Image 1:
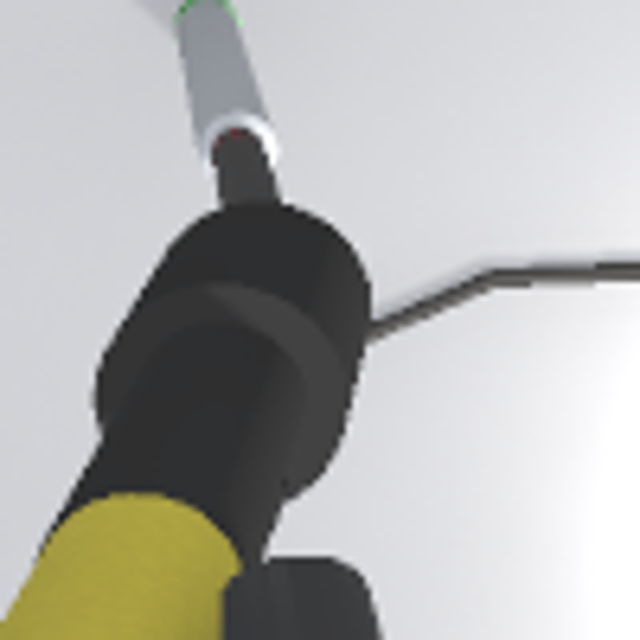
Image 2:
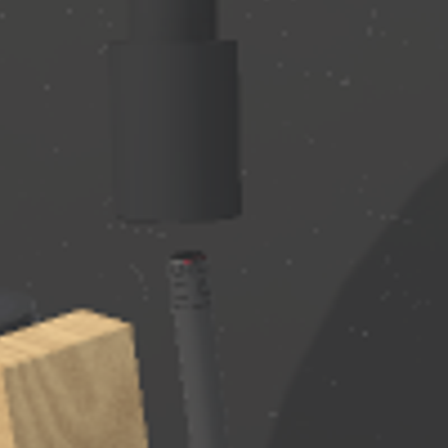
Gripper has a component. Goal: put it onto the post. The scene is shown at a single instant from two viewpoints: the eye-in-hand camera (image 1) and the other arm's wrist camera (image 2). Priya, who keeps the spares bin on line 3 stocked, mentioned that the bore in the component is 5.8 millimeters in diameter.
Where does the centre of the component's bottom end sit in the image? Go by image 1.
(260, 306)

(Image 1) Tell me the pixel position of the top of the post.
(268, 273)

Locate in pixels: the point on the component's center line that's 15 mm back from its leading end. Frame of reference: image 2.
(174, 102)

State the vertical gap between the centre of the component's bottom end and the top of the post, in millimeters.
5.2

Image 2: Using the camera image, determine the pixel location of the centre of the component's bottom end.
(177, 216)

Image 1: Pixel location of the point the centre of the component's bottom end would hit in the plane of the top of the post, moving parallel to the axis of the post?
(256, 286)

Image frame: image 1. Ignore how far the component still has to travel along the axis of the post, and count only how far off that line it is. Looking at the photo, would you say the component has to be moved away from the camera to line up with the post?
No

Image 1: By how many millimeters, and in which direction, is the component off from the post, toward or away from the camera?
0.9 mm away from the camera

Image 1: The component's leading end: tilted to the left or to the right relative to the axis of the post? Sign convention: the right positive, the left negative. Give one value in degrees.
10

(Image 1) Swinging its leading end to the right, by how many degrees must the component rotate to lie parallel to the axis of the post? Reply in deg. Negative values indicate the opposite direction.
-10

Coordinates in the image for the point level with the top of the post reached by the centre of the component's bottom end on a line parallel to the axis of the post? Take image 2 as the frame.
(182, 253)

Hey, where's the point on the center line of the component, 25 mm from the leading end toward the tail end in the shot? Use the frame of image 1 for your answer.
(215, 413)

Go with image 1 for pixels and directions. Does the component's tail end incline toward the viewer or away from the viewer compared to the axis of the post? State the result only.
Toward

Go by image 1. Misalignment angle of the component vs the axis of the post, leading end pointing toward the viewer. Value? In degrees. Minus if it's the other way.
-3

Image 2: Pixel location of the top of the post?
(186, 255)

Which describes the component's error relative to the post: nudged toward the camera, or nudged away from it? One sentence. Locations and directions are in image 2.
It's nudged away from the camera.

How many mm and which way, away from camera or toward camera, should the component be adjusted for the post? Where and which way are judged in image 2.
1.3 mm toward the camera.
